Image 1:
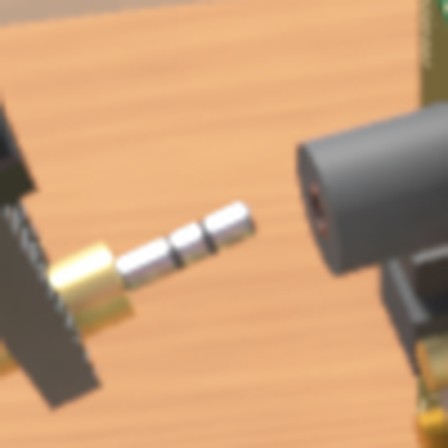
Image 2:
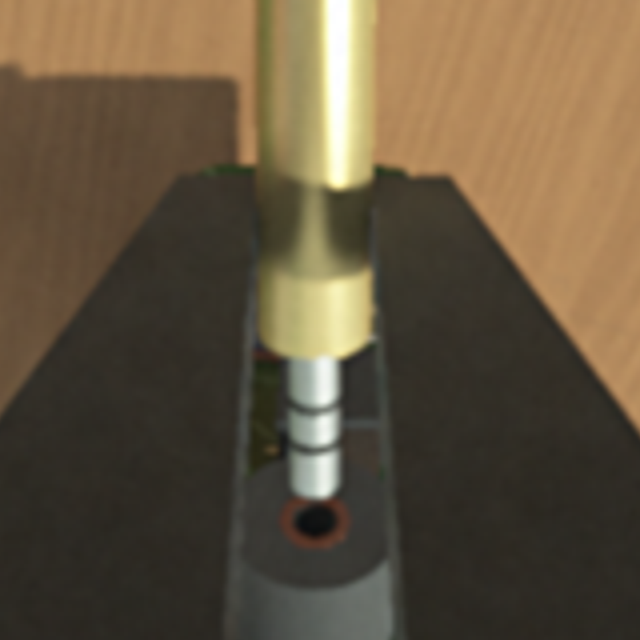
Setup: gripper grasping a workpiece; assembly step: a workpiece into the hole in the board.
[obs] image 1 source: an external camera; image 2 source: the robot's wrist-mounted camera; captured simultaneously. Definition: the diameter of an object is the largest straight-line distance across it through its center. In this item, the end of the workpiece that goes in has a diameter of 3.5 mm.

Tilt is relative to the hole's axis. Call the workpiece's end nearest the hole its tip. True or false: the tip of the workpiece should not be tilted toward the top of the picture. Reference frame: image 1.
True

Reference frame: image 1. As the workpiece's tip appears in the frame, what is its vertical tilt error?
Tip tilted up

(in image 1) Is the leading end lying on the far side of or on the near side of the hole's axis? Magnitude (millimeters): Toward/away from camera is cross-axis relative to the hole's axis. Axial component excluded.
Near side, 2 mm

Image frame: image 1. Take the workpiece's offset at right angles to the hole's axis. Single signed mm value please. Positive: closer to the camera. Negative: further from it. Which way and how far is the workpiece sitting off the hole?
2

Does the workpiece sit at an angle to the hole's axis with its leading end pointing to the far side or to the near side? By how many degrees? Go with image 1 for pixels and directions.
Near side, 12°
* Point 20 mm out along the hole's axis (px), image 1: [121, 265]
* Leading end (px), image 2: [314, 488]

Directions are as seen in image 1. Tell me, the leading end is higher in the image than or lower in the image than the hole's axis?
Higher

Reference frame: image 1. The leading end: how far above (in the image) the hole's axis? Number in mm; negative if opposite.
+1
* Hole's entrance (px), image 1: [318, 210]
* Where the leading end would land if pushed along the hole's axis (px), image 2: [313, 540]
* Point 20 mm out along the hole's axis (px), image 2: [318, 349]
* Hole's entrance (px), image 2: [315, 520]
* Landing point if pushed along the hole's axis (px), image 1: [318, 198]
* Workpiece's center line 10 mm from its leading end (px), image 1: [158, 261]
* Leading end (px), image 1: [252, 217]
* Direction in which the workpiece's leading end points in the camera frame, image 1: [0.91, -0.42, -0.02]

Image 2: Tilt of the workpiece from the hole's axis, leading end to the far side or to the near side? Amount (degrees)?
Near side, 15°

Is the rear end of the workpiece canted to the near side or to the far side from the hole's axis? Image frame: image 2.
Far side
